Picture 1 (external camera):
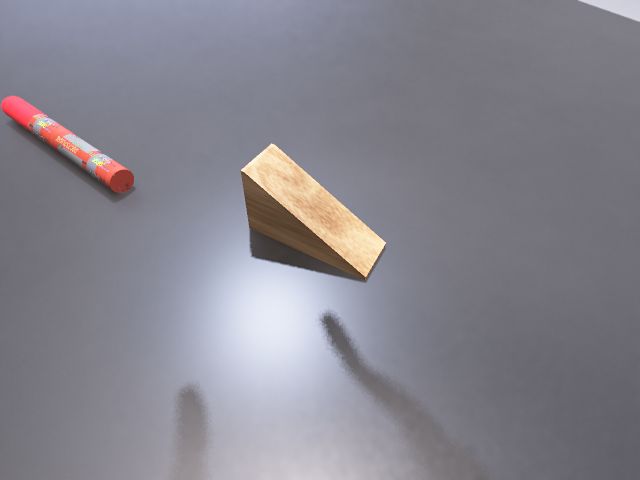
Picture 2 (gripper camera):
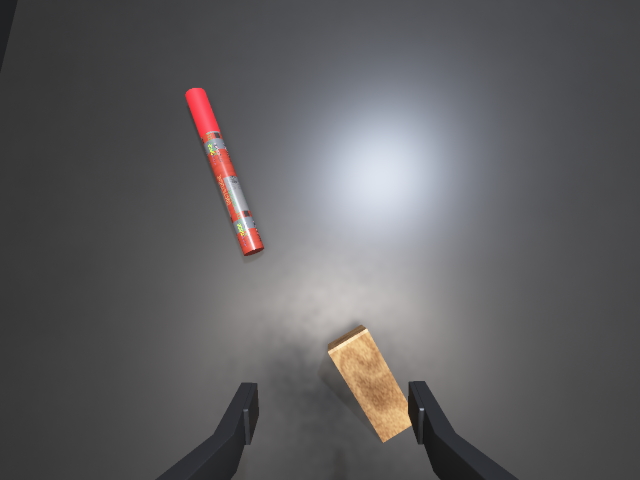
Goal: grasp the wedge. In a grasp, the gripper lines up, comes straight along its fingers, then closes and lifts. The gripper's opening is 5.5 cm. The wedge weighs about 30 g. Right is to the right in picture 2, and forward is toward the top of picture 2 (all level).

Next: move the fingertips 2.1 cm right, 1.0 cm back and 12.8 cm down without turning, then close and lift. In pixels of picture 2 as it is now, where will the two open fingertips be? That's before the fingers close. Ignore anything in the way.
(322, 366) and (400, 365)

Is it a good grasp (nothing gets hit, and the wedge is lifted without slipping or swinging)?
Yes.
